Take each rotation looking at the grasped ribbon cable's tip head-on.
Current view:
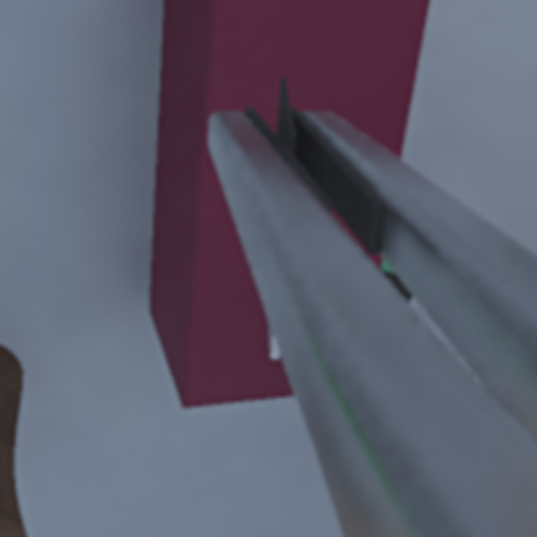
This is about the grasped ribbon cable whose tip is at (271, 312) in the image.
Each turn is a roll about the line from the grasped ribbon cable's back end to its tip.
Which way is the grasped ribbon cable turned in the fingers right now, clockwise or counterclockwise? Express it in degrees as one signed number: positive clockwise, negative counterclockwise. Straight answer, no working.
-16
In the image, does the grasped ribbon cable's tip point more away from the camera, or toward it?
Away
